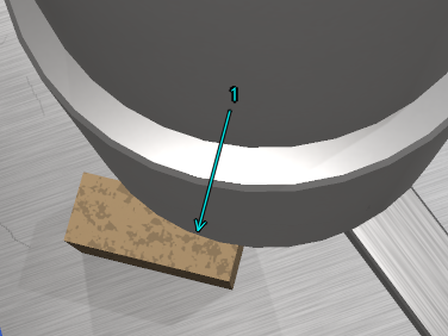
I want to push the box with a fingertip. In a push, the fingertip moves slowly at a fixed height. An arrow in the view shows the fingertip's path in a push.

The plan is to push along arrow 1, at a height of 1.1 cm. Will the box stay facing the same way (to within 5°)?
No
